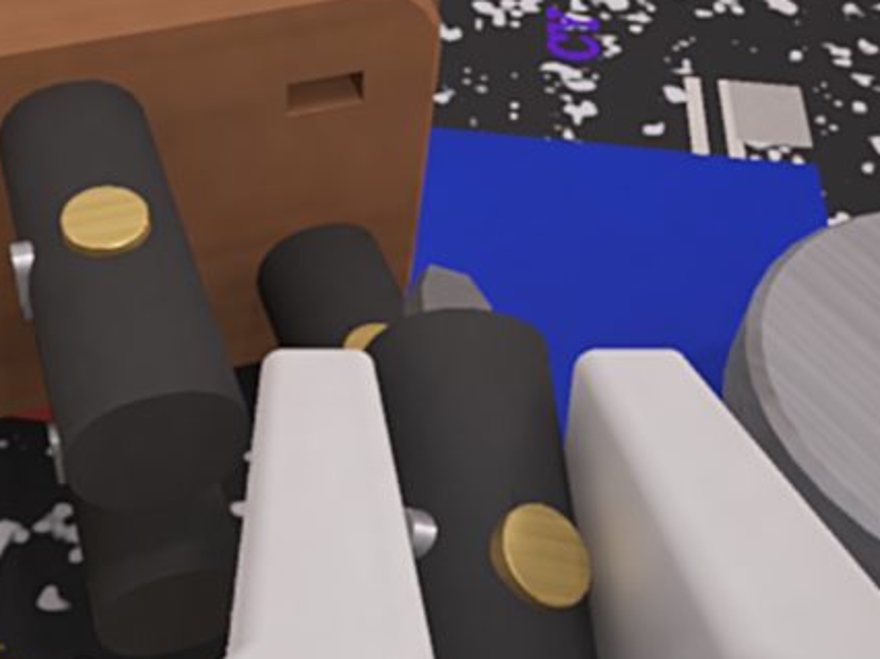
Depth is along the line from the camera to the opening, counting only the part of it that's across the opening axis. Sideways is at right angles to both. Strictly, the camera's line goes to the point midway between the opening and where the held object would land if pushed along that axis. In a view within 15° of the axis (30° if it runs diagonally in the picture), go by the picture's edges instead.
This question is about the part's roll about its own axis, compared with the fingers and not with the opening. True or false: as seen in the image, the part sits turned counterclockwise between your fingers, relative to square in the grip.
False
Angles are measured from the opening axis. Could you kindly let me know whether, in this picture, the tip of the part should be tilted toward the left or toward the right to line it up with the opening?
The tip should be tilted toward the left.
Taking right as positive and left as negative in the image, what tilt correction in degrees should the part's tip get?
-17°
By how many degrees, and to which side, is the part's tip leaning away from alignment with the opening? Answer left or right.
17 degrees, right
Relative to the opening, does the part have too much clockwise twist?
Yes.
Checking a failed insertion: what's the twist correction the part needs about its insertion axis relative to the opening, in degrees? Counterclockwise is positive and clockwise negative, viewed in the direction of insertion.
26°
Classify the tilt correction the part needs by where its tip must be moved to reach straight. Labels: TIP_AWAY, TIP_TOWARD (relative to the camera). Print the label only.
TIP_AWAY
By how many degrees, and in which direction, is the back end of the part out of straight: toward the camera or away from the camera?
3°, away from the camera
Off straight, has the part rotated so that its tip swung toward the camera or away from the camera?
Toward the camera
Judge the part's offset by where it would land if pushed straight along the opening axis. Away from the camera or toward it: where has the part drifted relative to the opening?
Toward it
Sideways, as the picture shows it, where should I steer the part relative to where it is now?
Further left
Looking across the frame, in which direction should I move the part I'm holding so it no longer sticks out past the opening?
To the left.
